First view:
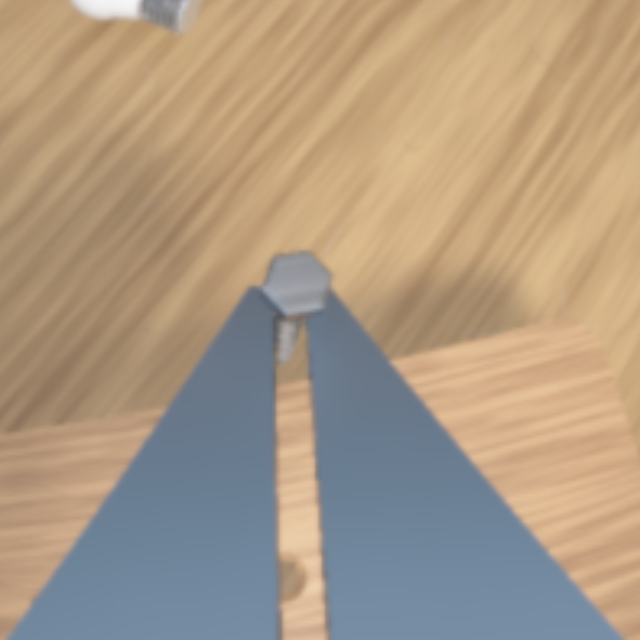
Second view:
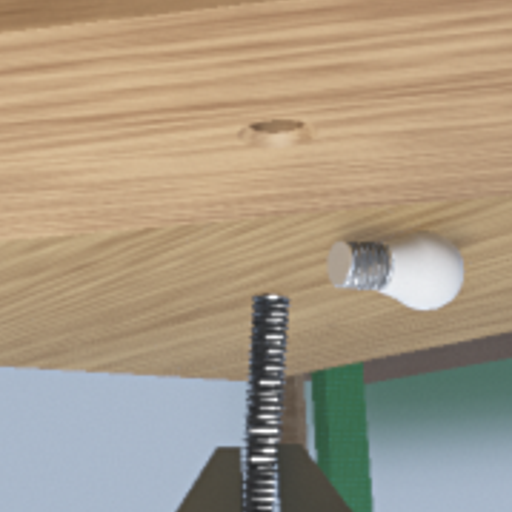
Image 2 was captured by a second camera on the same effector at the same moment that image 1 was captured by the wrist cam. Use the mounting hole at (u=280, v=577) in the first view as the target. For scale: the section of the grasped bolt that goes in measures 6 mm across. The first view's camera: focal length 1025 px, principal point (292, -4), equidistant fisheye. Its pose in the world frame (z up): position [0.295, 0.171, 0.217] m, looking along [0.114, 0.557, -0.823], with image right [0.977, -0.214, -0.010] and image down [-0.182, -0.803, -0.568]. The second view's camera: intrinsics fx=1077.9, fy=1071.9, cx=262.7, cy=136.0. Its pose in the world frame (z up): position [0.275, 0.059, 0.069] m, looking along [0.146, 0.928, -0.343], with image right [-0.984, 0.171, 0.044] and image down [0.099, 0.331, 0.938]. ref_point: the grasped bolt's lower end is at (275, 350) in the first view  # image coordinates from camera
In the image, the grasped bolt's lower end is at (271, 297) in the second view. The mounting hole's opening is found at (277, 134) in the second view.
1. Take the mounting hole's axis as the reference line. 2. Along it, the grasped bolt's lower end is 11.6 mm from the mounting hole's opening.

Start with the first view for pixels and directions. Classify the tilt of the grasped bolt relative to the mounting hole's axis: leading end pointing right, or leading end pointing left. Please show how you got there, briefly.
Leading end at (275, 350)
30 mm back along its center line: (291, 299)
If it were straight, that would be at (270, 300)
The difference has a component of 21.6 px right
At about 6.57 px/mm, that's 21.6 / 6.57 = 3.3 mm
Its back end leans asin(3.3 / 30) = 6° that way, so its leading end points left
Answer: Left

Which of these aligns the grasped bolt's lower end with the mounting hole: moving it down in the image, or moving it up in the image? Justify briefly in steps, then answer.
Leading end at (275, 350), mounting hole at (280, 577)
Gap along the axis ≈ 11.6 mm
Pushed straight in, it lands at (276, 365)
Its miss has a component of 212.8 px up in the image
Scale that way ≈ 5.22 px/mm
Offset = 212.8 / 5.22 = 40.8 mm
Answer: Down
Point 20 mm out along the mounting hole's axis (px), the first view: (277, 573)
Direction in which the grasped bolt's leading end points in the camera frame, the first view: [-0.10, 0.57, 0.82]
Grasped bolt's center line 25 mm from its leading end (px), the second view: (260, 468)
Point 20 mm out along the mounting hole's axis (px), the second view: (285, 298)
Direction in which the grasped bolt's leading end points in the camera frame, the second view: [0.07, -0.94, 0.34]
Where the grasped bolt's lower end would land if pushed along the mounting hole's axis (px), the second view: (267, 224)
